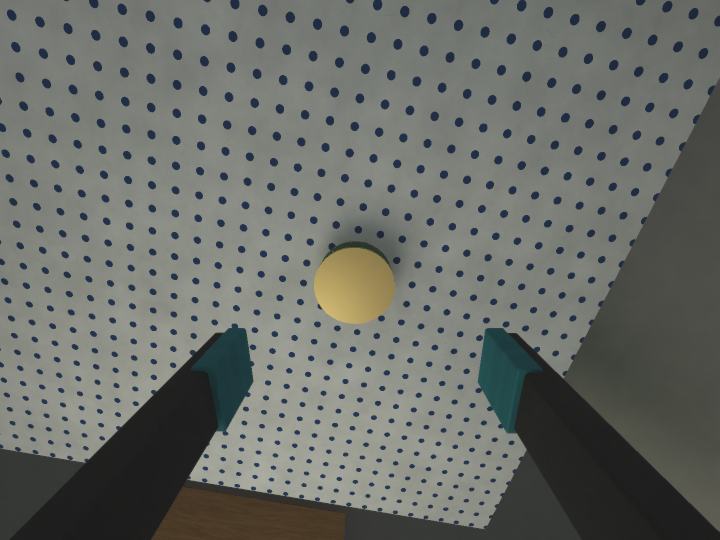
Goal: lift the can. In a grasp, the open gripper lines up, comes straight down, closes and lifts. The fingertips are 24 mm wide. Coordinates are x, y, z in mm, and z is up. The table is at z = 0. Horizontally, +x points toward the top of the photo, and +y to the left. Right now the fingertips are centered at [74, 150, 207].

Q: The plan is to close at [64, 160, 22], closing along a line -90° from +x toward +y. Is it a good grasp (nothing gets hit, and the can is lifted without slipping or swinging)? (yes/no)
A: yes
